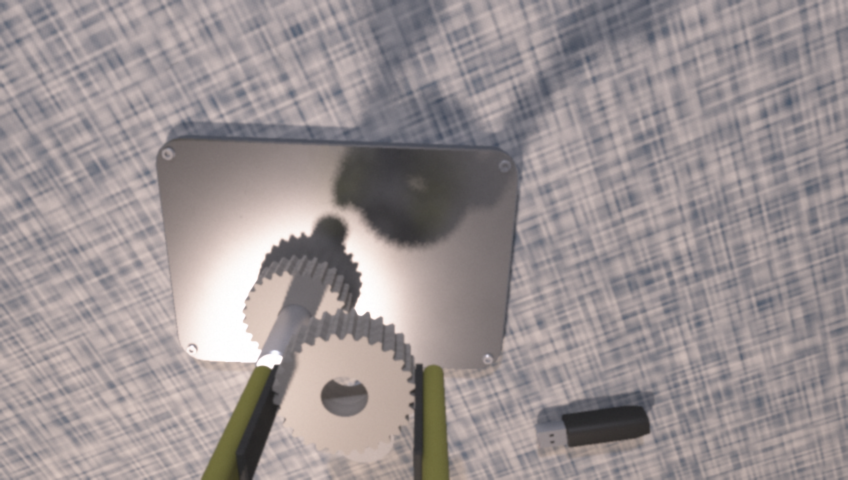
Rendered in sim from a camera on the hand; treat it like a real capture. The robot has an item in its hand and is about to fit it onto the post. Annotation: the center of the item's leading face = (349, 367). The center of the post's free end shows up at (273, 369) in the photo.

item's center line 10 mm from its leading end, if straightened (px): (345, 387)
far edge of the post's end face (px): (269, 383)
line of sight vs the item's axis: 33 degrees
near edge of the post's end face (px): (278, 355)
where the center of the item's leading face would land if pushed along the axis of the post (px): (352, 352)
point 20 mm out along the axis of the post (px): (256, 409)
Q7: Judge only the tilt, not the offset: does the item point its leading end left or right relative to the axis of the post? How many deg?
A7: 1 degree left
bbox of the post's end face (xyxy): [256, 354, 290, 383]
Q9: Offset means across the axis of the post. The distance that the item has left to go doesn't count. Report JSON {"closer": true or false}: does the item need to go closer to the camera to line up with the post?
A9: {"closer": false}
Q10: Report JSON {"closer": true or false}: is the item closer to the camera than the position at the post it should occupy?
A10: {"closer": true}
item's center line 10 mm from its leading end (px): (346, 386)
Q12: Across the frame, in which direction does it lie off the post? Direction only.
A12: right
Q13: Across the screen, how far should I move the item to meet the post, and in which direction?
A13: 21.3 mm to the left
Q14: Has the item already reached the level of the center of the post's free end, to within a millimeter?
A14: no
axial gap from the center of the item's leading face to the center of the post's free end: 8.3 mm
